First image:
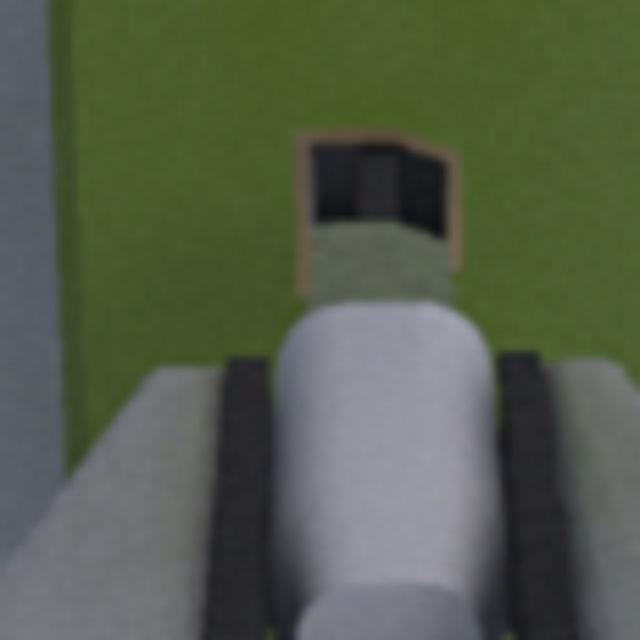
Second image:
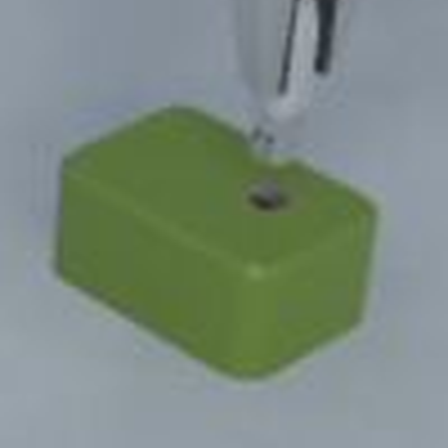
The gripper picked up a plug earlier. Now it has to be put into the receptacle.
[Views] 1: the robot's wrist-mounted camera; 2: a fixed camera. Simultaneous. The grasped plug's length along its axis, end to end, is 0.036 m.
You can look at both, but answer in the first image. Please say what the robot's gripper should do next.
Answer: It's lined up and straight, so guide it straight in.
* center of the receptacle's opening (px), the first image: (378, 211)
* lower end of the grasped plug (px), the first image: (381, 291)
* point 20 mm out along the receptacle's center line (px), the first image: (382, 374)
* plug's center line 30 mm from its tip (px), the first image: (388, 587)
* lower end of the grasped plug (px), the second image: (271, 156)
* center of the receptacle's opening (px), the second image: (266, 199)
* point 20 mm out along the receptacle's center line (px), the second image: (277, 114)
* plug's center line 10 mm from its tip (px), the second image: (277, 113)
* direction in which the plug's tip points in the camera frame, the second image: [-0.08, 0.82, 0.57]
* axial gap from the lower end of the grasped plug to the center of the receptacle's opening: 10.3 mm
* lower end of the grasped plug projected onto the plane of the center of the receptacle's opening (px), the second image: (266, 199)
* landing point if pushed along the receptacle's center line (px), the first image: (380, 212)
